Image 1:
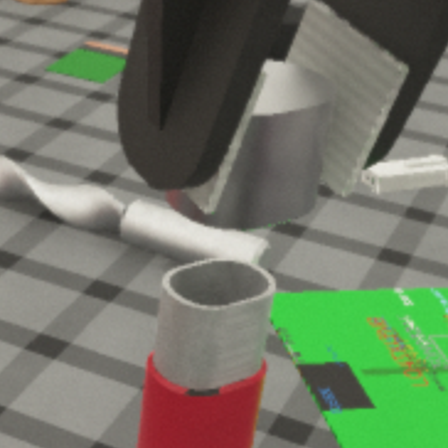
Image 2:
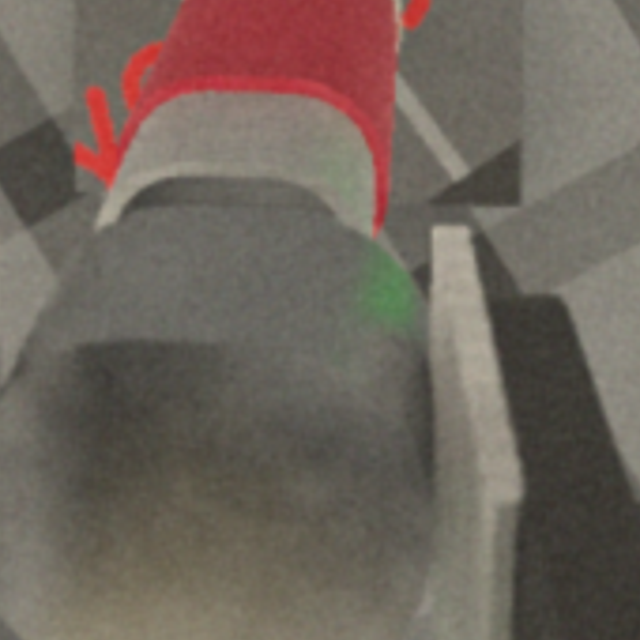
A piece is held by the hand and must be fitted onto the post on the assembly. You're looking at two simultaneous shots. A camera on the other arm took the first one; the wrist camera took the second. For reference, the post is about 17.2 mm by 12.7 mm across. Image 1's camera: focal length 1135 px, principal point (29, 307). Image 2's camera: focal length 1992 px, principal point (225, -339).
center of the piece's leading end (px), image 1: (240, 198)
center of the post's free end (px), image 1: (219, 282)
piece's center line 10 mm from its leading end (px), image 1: (249, 133)
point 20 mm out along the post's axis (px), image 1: (237, 158)
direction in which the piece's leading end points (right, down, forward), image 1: [-0.03, 0.84, 0.54]
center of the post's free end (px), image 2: (229, 264)
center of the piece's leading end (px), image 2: (236, 358)
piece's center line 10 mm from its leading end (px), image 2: (214, 447)
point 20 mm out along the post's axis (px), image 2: (190, 417)
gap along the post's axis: 13.4 mm
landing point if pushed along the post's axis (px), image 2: (257, 261)
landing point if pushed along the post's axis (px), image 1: (227, 279)

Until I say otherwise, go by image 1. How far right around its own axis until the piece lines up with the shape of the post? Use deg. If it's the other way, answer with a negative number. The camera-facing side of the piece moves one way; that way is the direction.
0

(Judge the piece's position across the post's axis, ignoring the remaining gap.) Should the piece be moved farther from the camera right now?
No

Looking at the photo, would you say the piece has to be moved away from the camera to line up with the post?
No

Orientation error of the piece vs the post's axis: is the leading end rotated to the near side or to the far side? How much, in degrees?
far side, 1 deg

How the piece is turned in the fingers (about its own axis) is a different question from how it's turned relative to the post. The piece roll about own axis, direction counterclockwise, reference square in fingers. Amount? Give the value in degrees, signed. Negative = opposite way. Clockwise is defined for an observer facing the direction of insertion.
0

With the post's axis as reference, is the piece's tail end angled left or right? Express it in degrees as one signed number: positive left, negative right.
0

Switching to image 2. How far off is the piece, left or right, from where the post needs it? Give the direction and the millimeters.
1.7 mm right

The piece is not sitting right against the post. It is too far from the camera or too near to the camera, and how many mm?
Too near to the camera, by 0.6 mm.
